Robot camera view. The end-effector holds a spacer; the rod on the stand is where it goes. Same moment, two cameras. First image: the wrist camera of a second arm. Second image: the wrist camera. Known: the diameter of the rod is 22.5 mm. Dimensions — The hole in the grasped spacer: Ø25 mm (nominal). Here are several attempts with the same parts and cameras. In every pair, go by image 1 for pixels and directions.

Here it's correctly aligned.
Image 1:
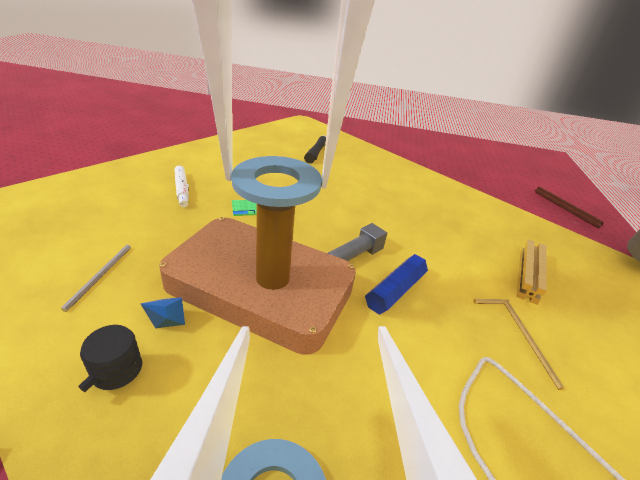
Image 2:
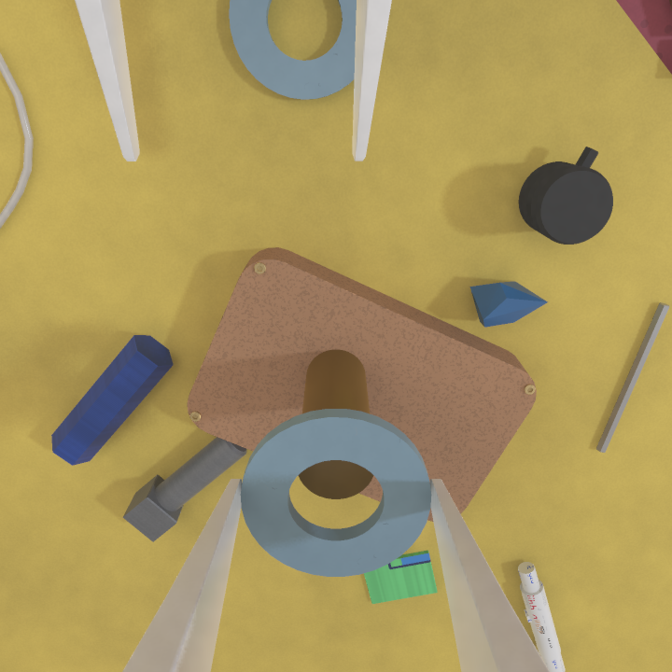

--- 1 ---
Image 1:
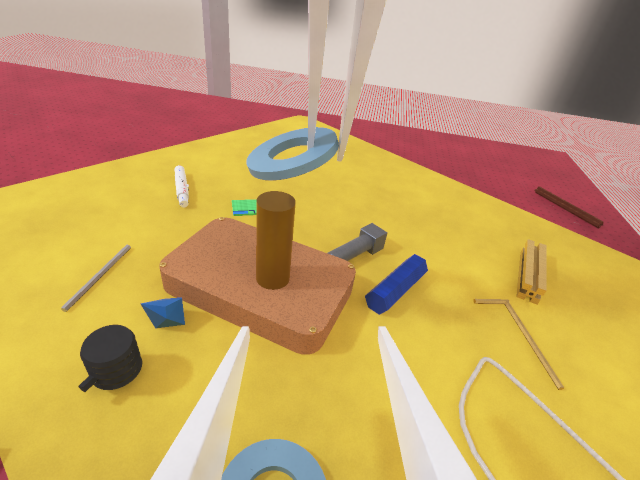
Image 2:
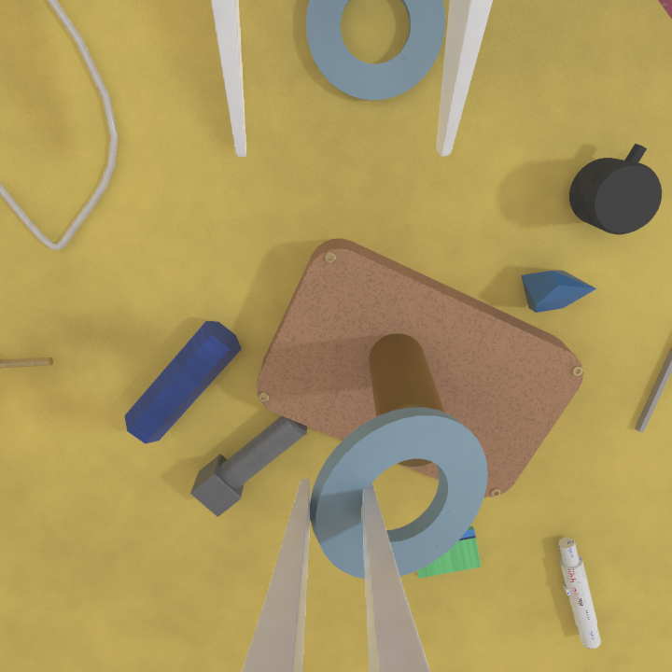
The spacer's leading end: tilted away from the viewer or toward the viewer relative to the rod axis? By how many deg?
Toward, 1 deg
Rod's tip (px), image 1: (276, 200)
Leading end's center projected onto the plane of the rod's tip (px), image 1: (290, 202)
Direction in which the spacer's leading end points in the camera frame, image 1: [0.26, 0.78, 0.58]

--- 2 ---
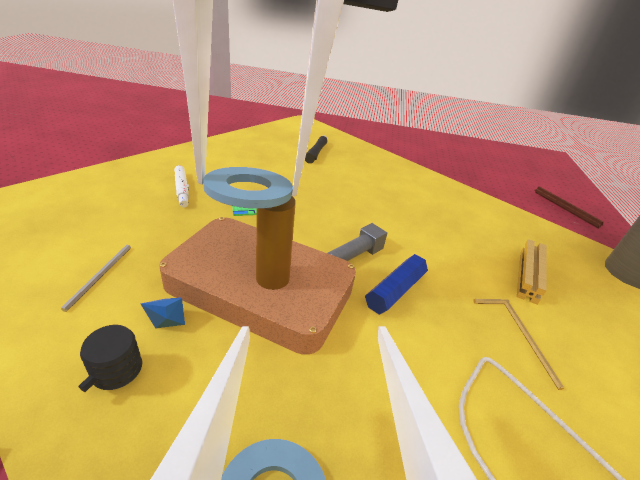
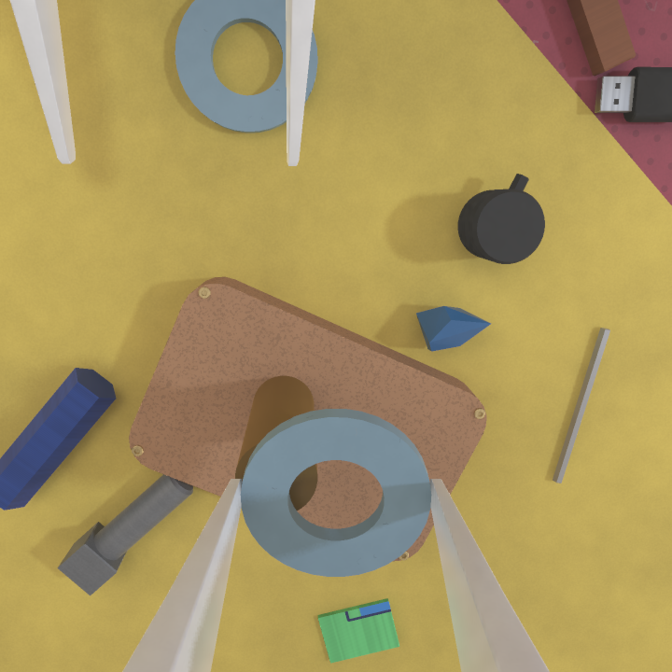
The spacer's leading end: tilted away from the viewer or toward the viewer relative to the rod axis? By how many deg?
Toward, 8 deg
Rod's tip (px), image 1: (276, 200)
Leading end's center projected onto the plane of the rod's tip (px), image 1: (248, 197)
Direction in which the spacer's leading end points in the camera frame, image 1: [-0.15, 0.87, 0.47]
